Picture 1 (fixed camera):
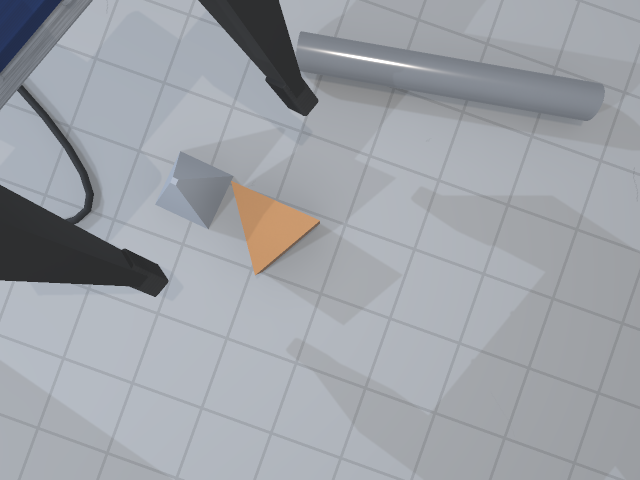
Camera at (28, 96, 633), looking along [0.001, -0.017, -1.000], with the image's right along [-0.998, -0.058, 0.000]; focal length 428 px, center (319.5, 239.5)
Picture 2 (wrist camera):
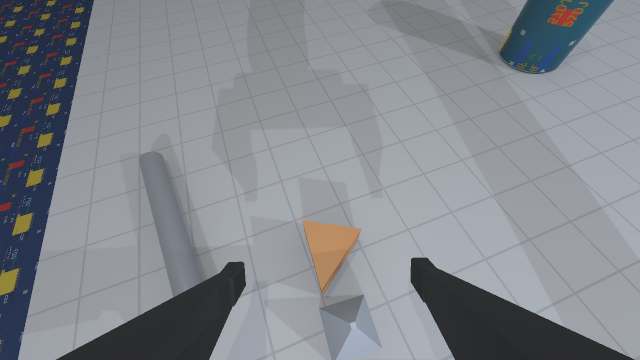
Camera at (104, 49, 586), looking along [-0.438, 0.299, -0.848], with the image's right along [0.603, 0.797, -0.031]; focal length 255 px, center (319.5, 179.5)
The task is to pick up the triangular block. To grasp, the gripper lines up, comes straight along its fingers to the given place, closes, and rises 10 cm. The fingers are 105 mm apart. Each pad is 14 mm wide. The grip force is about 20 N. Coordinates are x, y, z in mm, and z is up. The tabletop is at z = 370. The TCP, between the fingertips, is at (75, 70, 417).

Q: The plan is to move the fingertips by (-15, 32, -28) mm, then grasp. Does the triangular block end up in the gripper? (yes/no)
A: yes

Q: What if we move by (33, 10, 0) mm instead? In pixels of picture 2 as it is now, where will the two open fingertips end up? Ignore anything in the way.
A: (286, 308) and (464, 304)

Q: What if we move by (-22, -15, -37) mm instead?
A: (228, 273) and (362, 270)

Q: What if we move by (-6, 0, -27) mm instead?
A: (251, 275) and (393, 272)

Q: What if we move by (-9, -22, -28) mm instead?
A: (223, 290) and (368, 287)

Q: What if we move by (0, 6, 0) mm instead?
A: (253, 267) and (417, 264)

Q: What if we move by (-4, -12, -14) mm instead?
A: (233, 285) and (388, 281)

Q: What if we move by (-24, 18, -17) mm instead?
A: (257, 237) and (396, 234)
